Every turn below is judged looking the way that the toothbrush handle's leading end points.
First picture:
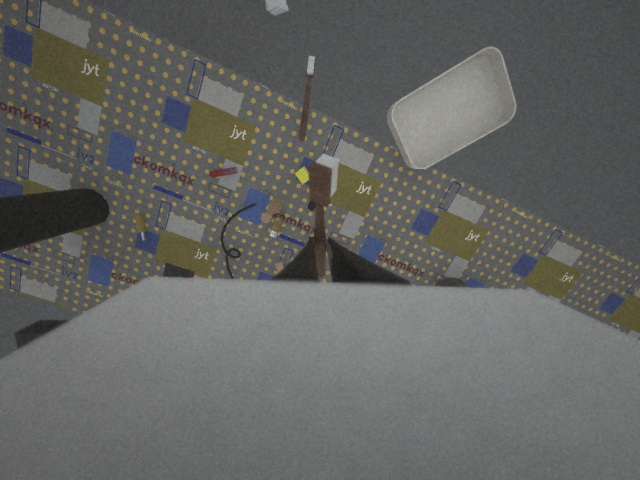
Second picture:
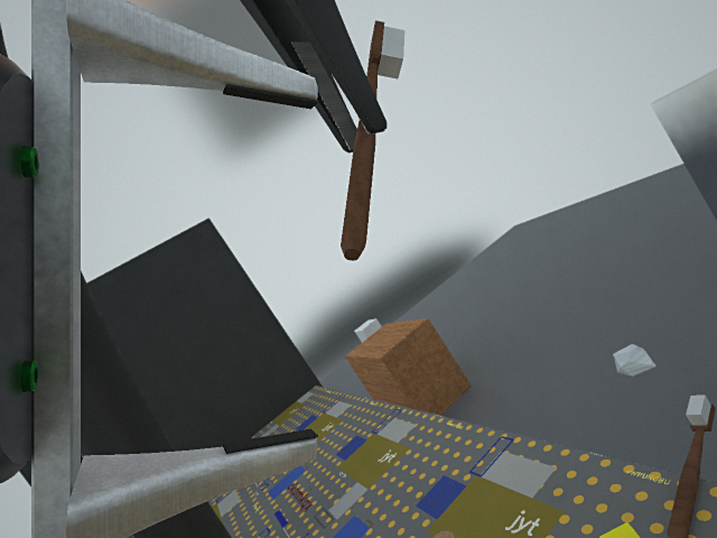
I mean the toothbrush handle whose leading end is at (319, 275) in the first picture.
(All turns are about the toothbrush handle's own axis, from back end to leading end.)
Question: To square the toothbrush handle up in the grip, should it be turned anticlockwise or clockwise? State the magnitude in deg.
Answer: 29° anticlockwise

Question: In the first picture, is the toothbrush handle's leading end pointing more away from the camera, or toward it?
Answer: Away

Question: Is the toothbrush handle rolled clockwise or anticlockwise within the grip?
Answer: Clockwise
